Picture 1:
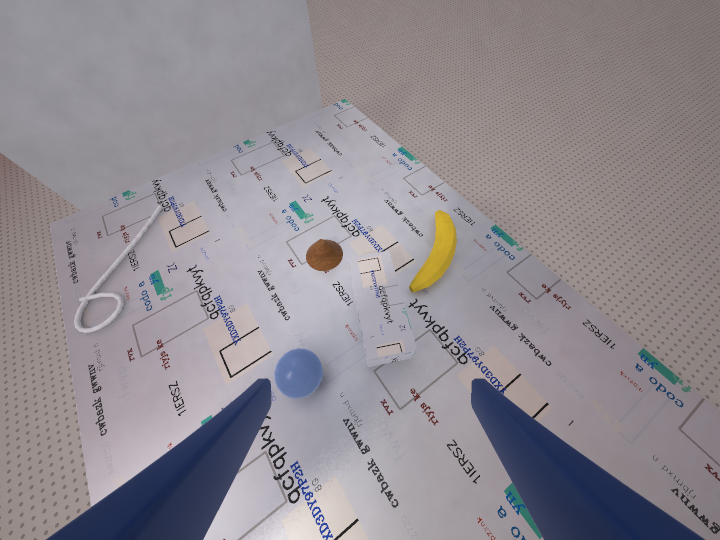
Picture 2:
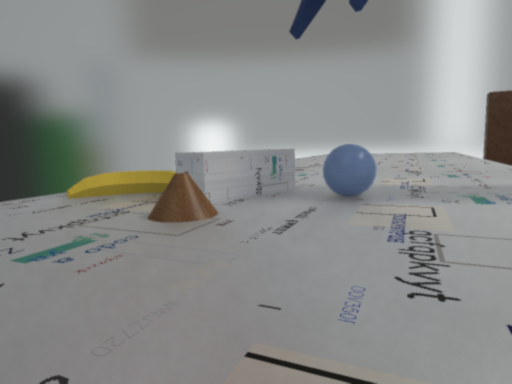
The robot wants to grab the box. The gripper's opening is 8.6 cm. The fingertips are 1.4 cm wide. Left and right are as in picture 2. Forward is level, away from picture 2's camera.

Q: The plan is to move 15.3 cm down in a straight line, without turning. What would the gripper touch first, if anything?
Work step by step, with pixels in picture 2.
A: Path of the gripper's tip: [320, 22] to [321, 171]
Height above the table: 16.9 cm to 1.6 cm
Nothing is in the way.
Answer: Nothing
